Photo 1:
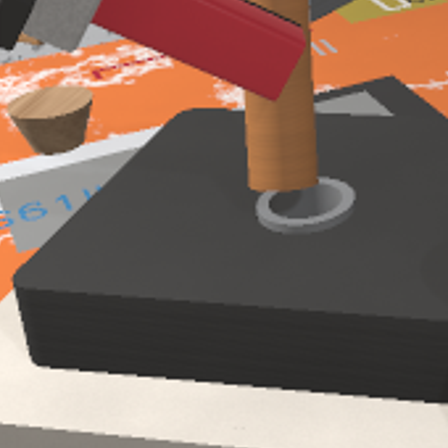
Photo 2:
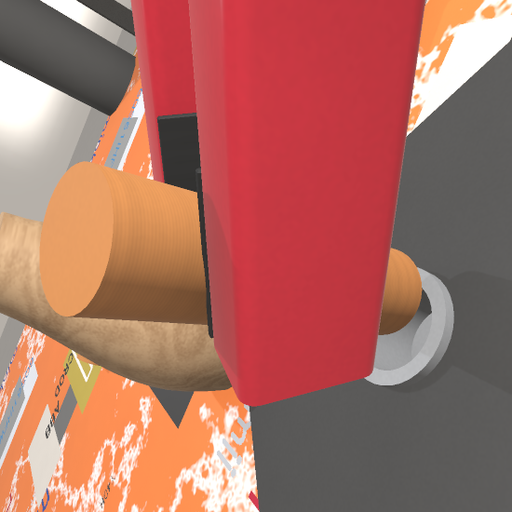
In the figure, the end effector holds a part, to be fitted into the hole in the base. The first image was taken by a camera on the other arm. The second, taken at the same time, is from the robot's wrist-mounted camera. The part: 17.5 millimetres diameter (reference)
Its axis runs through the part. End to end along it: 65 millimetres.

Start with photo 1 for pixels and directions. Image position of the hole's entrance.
(305, 200)
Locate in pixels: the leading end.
(284, 184)
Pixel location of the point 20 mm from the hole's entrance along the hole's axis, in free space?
(297, 131)
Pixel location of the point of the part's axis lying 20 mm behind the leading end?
(279, 107)
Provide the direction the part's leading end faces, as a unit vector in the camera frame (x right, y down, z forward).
[0.04, 0.99, 0.11]
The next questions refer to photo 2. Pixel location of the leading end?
(381, 291)
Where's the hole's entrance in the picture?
(392, 324)
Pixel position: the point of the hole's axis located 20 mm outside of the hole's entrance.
(322, 295)
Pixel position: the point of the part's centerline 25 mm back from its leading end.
(300, 277)
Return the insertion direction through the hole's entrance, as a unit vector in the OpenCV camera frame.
[0.78, 0.29, 0.55]
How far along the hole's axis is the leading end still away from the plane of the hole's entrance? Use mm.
6.4 mm
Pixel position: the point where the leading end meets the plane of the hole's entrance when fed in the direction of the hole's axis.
(402, 300)
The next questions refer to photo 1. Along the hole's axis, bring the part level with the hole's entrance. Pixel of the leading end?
(286, 206)
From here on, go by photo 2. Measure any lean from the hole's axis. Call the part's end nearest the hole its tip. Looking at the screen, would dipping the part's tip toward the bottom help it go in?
Yes
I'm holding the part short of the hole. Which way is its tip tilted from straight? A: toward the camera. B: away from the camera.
B
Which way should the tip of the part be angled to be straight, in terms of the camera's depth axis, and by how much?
Toward the camera, 14°
